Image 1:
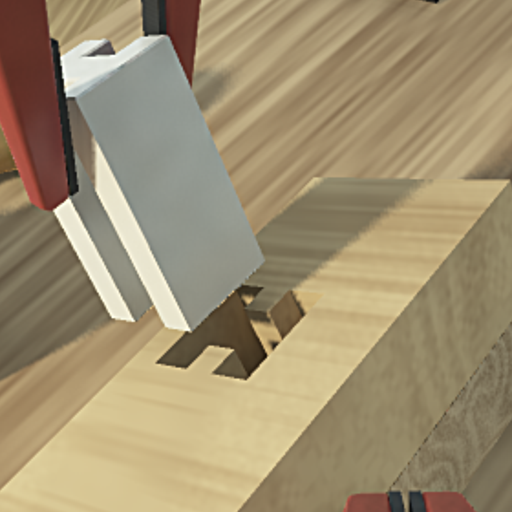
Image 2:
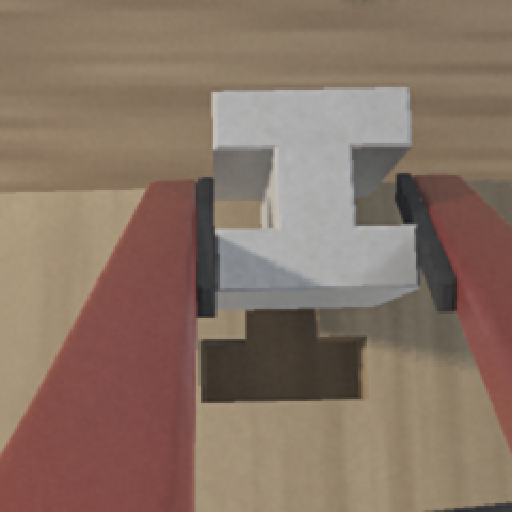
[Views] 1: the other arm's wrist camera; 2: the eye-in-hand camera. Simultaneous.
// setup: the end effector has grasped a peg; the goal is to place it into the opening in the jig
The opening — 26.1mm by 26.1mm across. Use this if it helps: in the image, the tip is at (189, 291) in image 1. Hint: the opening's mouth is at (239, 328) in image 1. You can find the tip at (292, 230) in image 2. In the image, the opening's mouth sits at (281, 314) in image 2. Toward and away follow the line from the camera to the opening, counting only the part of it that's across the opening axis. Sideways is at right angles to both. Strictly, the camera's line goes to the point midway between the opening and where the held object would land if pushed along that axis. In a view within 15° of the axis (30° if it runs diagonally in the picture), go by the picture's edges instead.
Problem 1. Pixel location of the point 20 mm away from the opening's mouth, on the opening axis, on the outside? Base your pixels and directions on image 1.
(196, 247)
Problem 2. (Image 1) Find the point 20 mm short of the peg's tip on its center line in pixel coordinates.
(148, 208)
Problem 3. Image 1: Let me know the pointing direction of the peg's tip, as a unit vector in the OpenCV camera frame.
[0.31, 0.78, 0.55]
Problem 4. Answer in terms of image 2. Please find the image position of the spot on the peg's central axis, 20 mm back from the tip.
(299, 215)
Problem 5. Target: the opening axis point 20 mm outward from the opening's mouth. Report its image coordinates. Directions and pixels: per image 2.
(283, 306)
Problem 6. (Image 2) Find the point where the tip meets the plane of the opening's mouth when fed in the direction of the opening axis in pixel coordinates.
(291, 235)
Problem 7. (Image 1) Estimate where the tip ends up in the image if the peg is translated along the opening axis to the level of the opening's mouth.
(203, 316)
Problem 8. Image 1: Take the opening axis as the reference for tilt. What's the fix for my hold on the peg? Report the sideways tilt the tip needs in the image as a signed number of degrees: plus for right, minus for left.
2°
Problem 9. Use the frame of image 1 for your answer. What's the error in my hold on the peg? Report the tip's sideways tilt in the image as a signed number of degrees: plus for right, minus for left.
-2°
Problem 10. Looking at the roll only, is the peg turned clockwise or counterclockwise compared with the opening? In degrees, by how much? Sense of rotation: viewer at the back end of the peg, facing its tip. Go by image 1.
0°
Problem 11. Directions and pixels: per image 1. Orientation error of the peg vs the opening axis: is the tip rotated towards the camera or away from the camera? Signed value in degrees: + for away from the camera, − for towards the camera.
0
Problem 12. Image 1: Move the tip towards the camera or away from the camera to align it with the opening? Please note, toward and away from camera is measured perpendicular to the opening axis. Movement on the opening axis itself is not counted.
Towards
